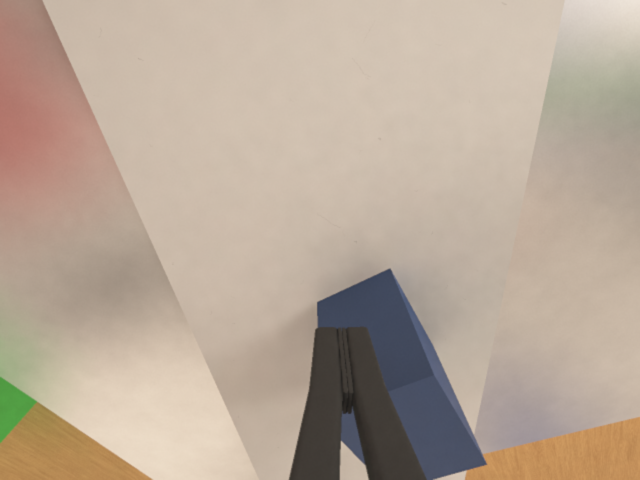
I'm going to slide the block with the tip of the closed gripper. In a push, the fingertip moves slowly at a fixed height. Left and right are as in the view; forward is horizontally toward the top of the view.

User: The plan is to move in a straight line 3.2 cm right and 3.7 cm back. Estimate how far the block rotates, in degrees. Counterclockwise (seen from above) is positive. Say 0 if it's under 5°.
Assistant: -13

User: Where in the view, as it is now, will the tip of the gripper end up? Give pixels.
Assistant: (403, 391)

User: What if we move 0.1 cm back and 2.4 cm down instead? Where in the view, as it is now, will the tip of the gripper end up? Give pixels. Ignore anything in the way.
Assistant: (337, 303)

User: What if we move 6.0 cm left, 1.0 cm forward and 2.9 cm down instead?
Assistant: (218, 280)
